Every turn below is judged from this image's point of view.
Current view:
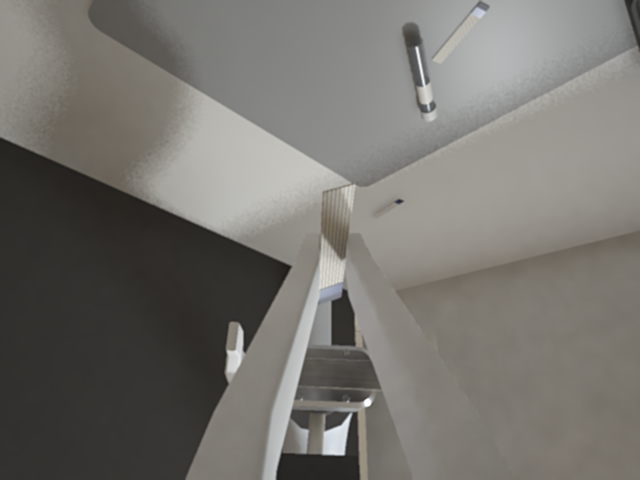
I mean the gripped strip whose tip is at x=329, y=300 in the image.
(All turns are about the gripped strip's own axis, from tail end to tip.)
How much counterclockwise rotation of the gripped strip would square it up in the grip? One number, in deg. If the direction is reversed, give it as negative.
-23
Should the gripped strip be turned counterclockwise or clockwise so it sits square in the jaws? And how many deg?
23° clockwise
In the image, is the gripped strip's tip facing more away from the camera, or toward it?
Away
